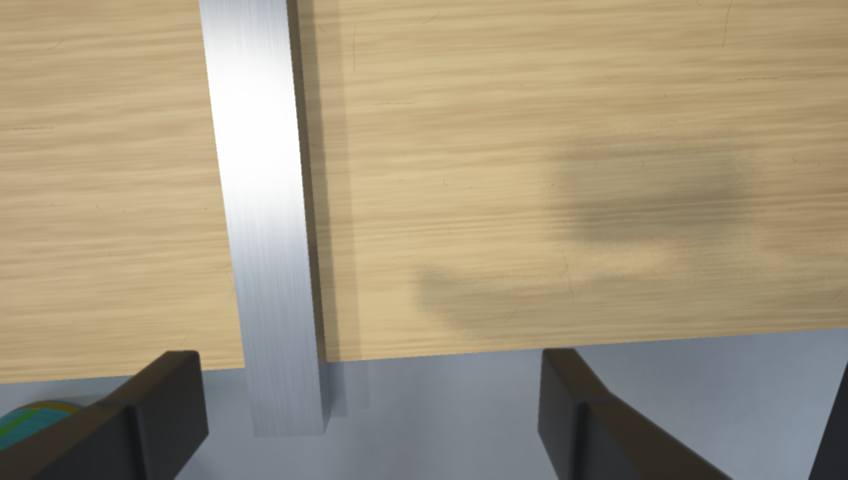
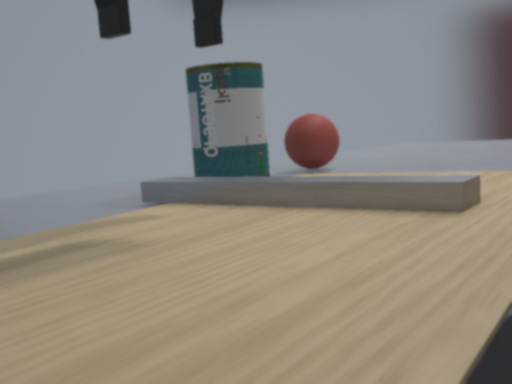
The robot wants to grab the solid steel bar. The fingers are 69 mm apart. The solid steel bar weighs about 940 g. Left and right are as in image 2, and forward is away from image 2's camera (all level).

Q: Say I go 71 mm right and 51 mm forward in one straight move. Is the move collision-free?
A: Yes
